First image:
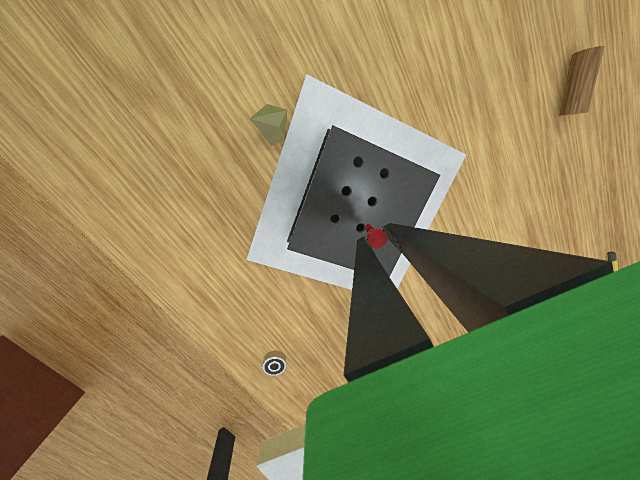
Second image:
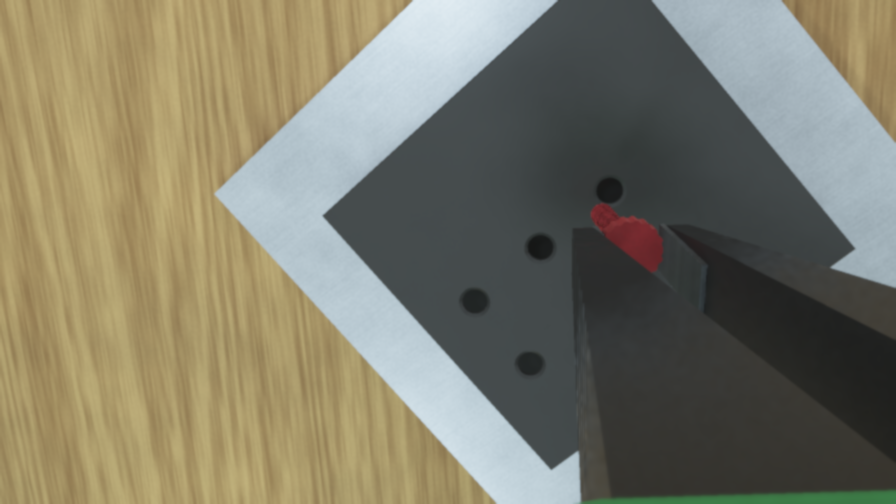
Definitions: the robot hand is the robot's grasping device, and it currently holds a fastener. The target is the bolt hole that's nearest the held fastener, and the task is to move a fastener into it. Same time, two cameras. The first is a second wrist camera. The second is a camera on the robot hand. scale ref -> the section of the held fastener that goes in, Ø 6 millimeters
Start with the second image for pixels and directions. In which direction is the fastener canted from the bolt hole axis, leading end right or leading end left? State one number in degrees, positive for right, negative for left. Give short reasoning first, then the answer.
Leading end at (601, 214)
30 mm back along its center line: (627, 246)
If it were straight, that would be at (611, 236)
The difference has a component of 15.9 px right
At about 4.49 px/mm, that's 15.9 / 4.49 = 3.5 mm
Its back end leans asin(3.5 / 30) = 7° that way, so its leading end points left
=> -7

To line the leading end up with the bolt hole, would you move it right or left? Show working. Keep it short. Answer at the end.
Leading end at (601, 214), bolt hole at (610, 191)
Gap along the axis ≈ 15.8 mm
Pushed straight in, it lands at (597, 204)
Its miss has a component of 12.0 px left
Scale that way ≈ 3.57 px/mm
Offset = 12.0 / 3.57 = 3.4 mm
=> right

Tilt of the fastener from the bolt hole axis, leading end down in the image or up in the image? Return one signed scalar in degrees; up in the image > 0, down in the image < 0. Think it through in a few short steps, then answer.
Leading end at (601, 214)
30 mm back along its center line: (627, 246)
If it were straight, that would be at (611, 236)
The difference has a component of 10.3 px down in the image
At about 4.32 px/mm, that's 10.3 / 4.32 = 2.4 mm
Its back end leans asin(2.4 / 30) = 5° that way, so its leading end points up in the image
=> 5

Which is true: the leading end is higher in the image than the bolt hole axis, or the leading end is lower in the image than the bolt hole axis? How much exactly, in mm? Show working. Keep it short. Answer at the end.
Leading end at (601, 214), bolt hole at (610, 191)
Gap along the axis ≈ 15.8 mm
Pushed straight in, it lands at (597, 204)
Its miss has a component of 13.8 px down in the image
Scale that way ≈ 3.49 px/mm
Offset = 13.8 / 3.49 = 4.0 mm
=> lower, 4.0 mm
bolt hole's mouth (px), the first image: (360, 228)
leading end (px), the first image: (368, 227)
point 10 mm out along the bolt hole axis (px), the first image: (364, 231)
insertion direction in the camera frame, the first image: [-0.14, -0.31, 0.94]
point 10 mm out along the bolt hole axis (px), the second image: (613, 196)
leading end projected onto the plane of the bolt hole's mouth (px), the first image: (362, 222)

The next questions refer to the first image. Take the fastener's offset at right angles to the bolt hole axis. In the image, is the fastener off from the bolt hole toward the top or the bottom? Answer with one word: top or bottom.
top
